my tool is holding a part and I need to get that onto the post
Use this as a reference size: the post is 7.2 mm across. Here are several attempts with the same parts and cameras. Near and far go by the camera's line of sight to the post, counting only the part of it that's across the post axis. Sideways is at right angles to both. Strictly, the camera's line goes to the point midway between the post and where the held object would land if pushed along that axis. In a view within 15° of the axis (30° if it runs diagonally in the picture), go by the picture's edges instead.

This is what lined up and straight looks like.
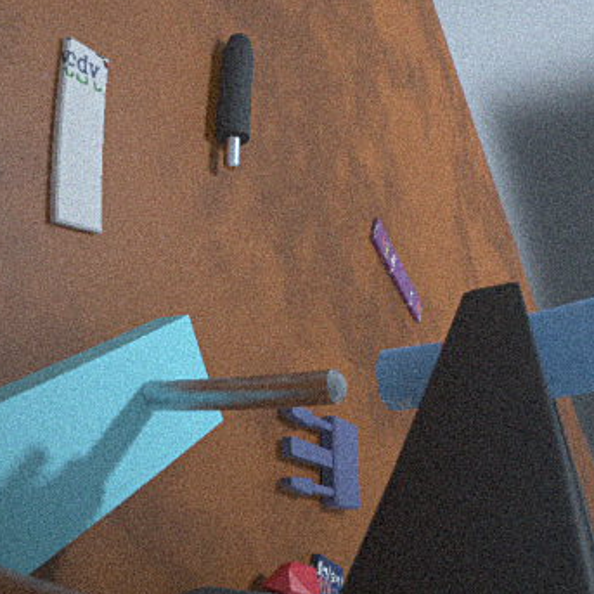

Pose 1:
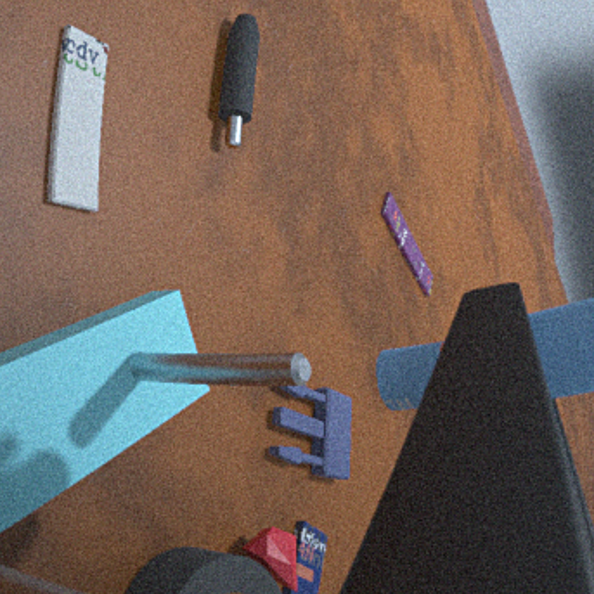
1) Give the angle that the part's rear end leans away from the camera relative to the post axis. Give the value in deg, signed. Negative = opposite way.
3
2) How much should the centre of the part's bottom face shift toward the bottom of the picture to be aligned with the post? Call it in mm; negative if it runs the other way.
-3
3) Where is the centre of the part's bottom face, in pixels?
[387, 380]
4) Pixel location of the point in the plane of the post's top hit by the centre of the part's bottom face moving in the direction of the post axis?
[301, 383]

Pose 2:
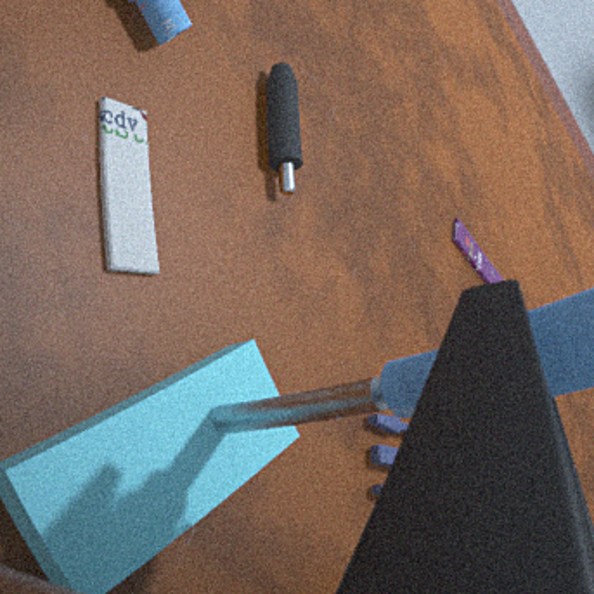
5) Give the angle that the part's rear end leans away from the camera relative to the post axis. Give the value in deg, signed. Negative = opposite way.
0
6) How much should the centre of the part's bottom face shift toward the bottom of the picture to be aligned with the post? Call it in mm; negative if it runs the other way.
0
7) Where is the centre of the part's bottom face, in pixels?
[397, 389]
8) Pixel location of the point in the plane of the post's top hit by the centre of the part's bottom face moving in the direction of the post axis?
[385, 392]

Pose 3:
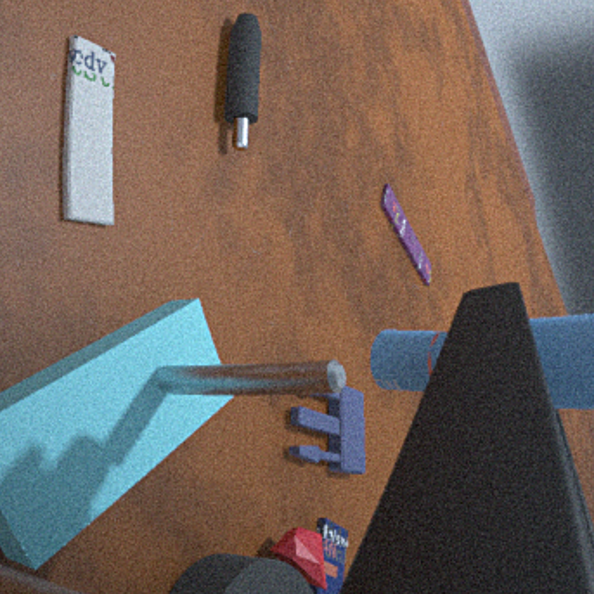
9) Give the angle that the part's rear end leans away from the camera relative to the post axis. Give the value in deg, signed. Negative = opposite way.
-8
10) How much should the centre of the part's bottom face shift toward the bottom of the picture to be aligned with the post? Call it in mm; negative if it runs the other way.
3
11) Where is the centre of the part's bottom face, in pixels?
[385, 359]
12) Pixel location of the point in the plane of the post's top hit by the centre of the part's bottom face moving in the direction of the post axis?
[333, 363]

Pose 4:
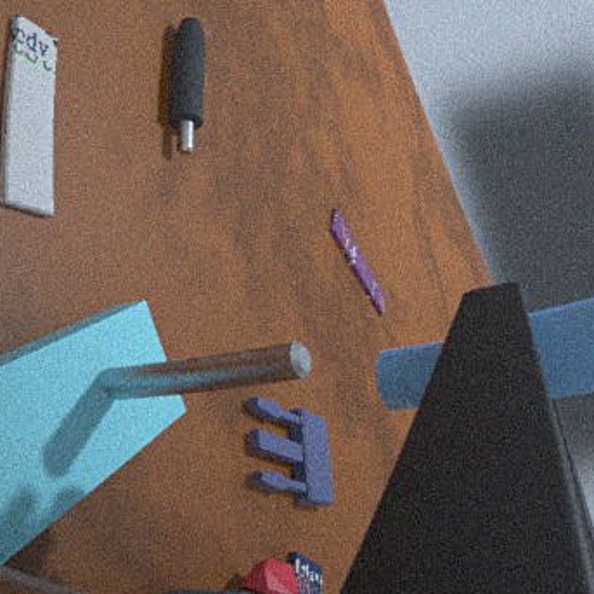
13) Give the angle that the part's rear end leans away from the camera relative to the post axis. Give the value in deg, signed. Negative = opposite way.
-3
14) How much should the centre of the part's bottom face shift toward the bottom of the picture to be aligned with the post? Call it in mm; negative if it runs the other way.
-7
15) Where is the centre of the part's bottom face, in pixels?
[387, 380]
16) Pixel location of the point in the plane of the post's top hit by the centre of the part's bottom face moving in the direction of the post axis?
[328, 391]

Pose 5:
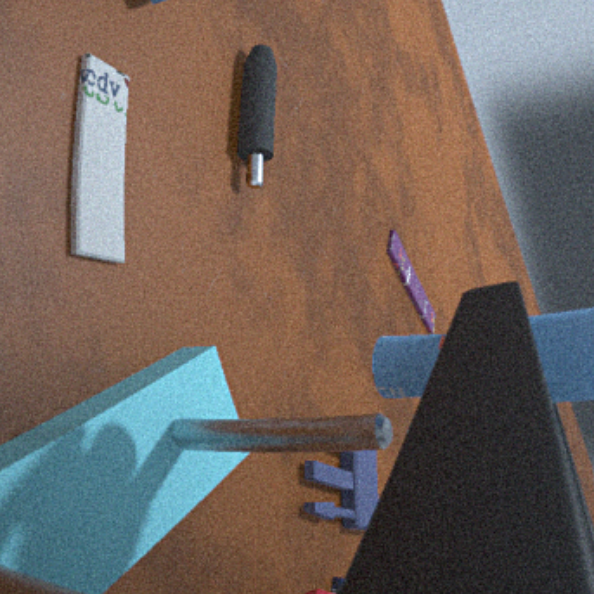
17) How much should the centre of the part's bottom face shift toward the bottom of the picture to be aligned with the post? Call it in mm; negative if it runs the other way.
12
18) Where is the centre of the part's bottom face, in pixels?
[382, 367]
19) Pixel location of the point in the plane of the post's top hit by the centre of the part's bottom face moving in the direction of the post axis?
[378, 367]

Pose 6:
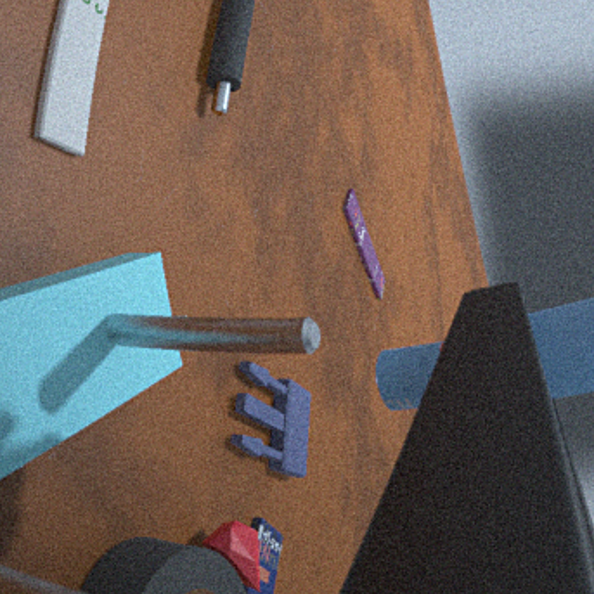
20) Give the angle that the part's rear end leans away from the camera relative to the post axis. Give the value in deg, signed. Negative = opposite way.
-5
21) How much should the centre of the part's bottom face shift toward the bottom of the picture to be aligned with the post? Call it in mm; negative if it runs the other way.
-9
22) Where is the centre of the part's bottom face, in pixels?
[387, 380]
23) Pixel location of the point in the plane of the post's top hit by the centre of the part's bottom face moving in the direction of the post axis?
[327, 381]

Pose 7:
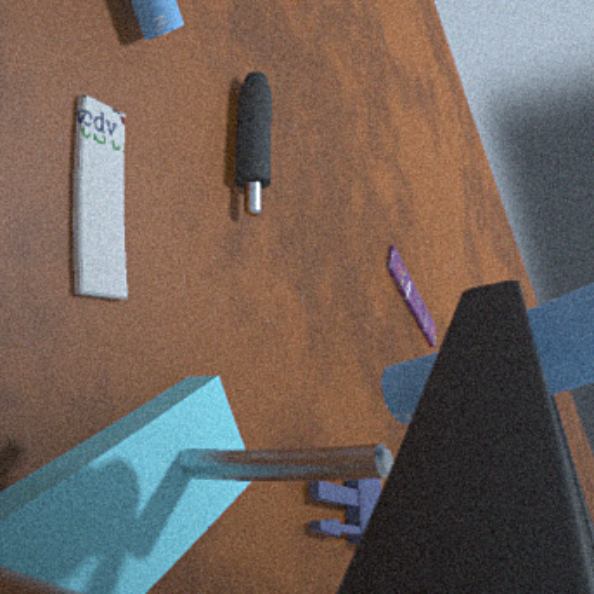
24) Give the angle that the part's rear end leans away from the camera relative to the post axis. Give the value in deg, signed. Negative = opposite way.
-8
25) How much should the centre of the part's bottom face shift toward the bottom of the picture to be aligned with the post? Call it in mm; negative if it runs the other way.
13
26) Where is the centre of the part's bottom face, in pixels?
[397, 395]
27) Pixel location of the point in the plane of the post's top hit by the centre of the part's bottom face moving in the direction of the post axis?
[376, 397]
